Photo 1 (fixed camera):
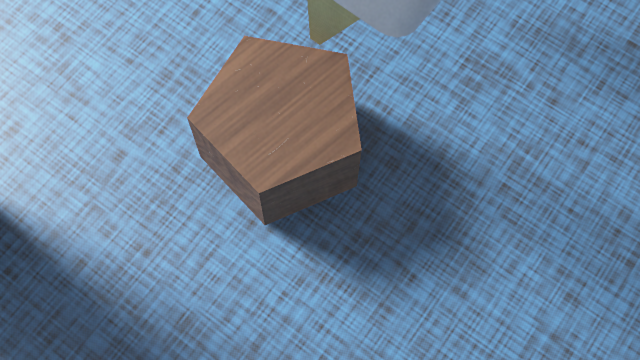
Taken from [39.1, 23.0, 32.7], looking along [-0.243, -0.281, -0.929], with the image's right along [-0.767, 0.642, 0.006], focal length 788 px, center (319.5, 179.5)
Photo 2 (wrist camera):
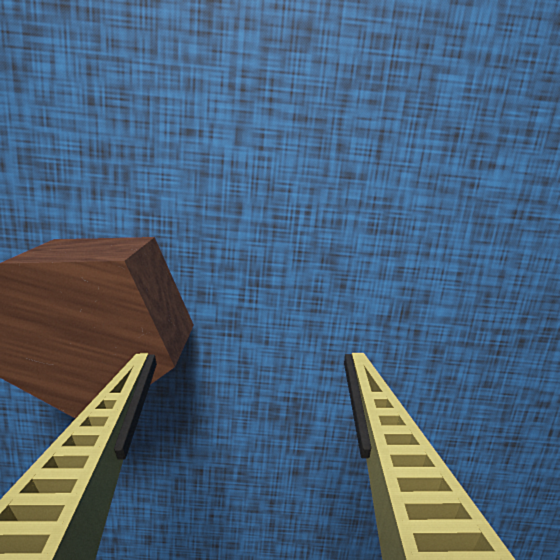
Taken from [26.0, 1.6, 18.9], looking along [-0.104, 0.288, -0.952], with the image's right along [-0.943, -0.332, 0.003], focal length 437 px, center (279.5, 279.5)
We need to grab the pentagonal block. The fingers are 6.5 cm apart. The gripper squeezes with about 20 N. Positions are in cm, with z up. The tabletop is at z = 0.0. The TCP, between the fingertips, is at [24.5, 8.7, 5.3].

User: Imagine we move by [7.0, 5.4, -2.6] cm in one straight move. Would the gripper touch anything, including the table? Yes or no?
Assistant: Yes
